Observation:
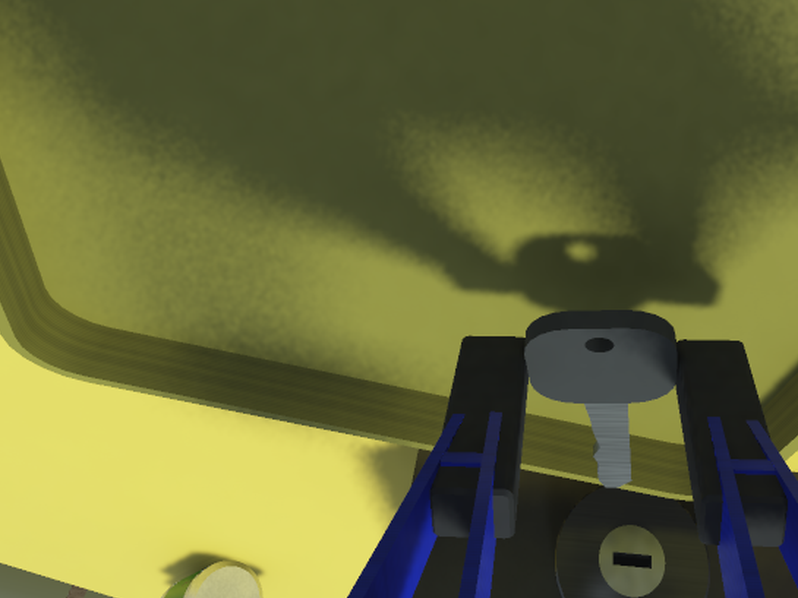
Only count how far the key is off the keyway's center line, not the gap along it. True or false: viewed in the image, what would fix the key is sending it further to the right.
True
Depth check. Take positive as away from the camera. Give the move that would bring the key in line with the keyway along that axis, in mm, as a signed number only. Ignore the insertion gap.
-4.0
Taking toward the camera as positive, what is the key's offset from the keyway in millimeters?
-4.0 mm
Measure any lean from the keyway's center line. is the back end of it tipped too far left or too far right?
left
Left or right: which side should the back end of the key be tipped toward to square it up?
Right
